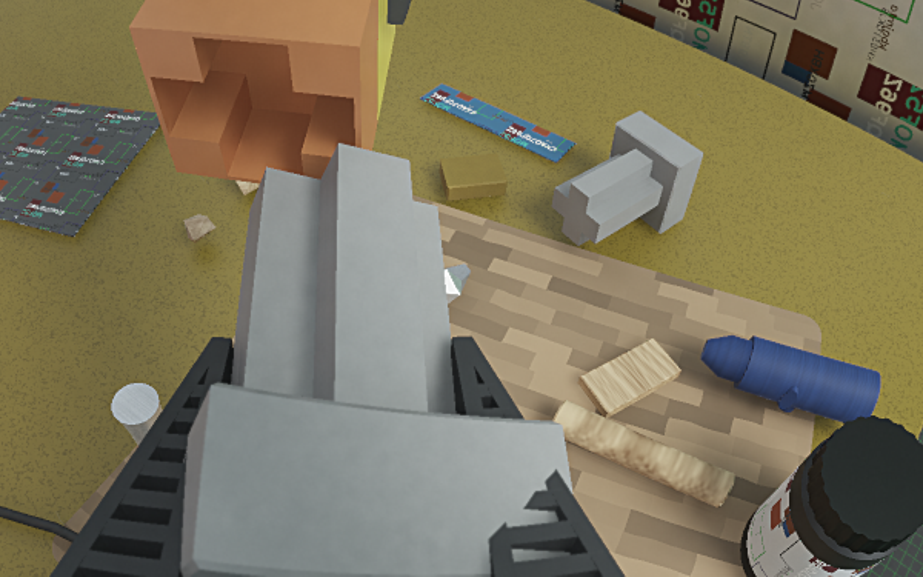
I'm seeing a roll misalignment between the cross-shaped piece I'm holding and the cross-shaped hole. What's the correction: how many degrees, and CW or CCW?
20.5° CCW

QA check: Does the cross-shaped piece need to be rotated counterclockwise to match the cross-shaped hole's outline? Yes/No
Yes

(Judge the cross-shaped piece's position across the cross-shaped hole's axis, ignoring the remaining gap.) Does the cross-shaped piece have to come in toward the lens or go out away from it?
in

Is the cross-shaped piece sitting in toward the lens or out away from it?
out

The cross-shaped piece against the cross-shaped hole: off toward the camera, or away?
away

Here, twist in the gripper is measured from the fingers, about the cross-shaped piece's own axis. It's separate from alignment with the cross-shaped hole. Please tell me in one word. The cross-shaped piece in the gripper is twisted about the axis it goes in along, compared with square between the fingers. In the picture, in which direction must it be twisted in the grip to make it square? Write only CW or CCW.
CCW

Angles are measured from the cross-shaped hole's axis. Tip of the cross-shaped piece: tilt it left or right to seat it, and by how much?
Right by 8.7°

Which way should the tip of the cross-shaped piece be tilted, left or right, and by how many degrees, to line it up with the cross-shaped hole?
Right, 8.7 degrees

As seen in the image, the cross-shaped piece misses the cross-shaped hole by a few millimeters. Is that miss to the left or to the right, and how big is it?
To the right, 22.6 mm

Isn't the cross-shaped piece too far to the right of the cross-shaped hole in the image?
Yes

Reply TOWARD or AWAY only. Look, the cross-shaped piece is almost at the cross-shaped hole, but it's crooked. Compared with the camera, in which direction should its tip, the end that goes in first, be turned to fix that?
TOWARD

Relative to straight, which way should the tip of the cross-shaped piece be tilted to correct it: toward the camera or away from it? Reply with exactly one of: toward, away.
toward
